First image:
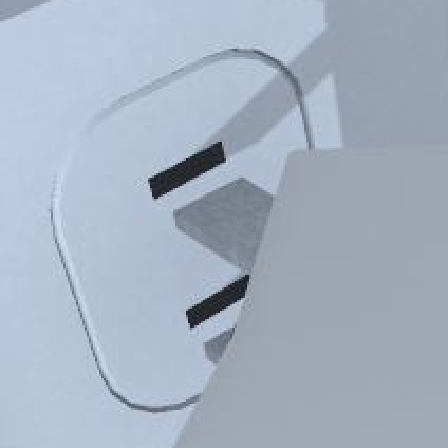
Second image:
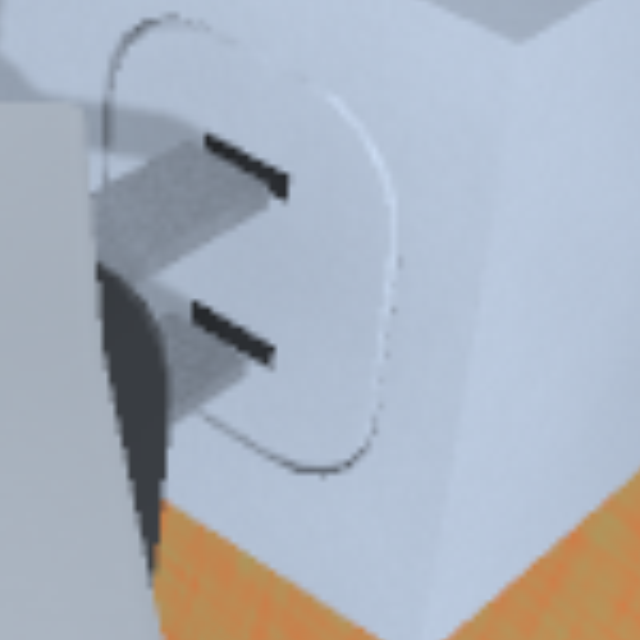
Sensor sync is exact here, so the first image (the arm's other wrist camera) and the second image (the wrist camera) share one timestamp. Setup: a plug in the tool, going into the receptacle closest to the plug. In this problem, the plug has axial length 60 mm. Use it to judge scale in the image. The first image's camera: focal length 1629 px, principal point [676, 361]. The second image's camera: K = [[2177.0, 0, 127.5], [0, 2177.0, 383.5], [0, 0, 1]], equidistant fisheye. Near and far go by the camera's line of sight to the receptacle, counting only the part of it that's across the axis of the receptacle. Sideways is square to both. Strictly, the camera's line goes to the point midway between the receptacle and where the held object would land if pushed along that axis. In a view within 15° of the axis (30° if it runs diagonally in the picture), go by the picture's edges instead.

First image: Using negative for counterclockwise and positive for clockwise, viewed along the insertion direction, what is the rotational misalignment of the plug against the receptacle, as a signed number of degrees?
+2°

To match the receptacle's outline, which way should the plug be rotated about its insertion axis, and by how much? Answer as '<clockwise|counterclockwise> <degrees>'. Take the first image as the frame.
counterclockwise 2

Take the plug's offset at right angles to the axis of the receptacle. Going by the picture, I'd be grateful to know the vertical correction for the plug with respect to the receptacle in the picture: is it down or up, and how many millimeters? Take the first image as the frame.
Up, 1.4 mm

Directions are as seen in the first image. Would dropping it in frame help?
No

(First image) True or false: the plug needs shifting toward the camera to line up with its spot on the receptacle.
True

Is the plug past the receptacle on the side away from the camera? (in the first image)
Yes
